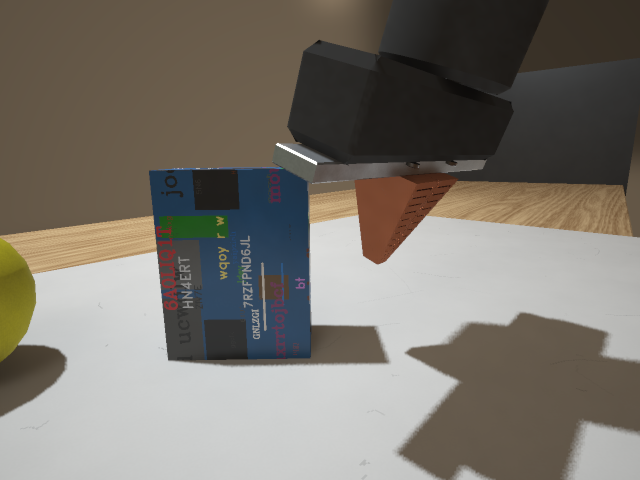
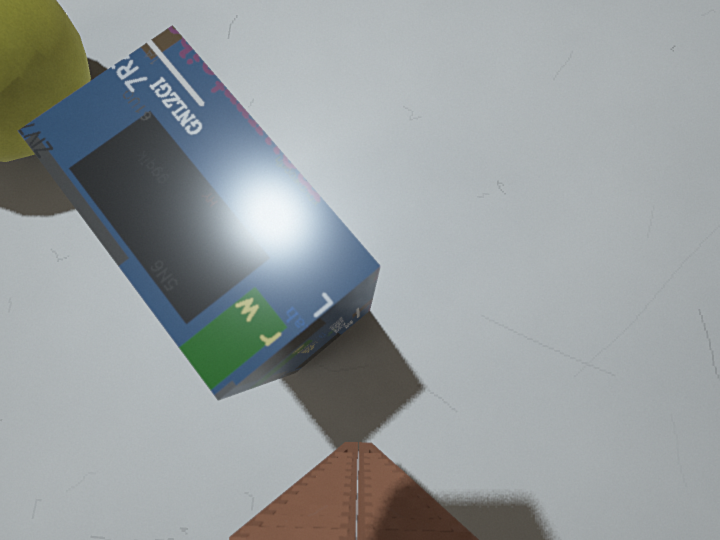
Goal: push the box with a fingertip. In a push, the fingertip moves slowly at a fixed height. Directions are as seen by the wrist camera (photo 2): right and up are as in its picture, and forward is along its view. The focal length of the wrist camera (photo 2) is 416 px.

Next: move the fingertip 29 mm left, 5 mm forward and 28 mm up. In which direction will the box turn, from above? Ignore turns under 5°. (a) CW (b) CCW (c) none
a

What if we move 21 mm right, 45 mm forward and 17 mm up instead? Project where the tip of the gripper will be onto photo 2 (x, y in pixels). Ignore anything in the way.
[415, 355]

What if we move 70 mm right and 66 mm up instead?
[628, 198]

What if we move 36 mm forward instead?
[358, 409]

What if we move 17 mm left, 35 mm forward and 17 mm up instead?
[308, 361]

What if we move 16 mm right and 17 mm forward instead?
[413, 431]

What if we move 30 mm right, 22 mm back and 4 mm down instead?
[506, 524]
